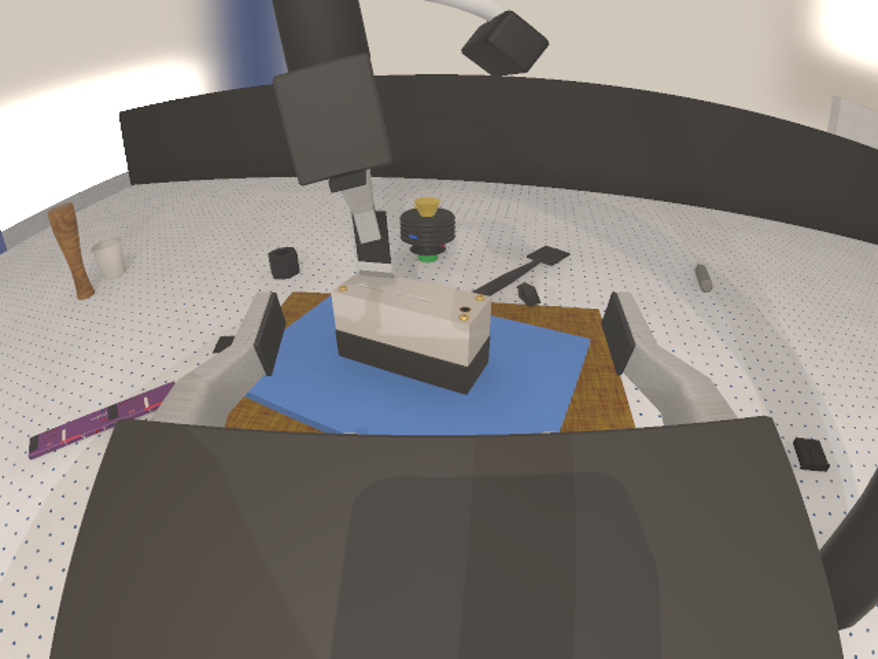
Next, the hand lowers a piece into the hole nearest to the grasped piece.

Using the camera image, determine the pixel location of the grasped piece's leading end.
(376, 276)

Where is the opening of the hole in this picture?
(368, 287)

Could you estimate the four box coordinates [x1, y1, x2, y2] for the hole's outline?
[353, 283, 385, 291]

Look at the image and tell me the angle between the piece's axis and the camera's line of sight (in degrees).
64°

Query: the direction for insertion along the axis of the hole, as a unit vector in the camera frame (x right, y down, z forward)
[0.00, 0.85, 0.52]

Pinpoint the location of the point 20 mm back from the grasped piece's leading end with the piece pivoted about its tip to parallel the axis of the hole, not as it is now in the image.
(374, 247)

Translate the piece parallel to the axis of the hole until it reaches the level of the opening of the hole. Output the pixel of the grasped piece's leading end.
(376, 286)

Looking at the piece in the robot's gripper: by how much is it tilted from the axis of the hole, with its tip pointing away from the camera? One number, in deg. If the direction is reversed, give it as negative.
0

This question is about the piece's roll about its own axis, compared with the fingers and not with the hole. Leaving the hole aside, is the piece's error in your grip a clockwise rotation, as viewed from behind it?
Yes

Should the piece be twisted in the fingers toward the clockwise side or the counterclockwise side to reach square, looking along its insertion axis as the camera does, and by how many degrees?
the counterclockwise side, 26 degrees

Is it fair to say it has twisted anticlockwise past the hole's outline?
Yes
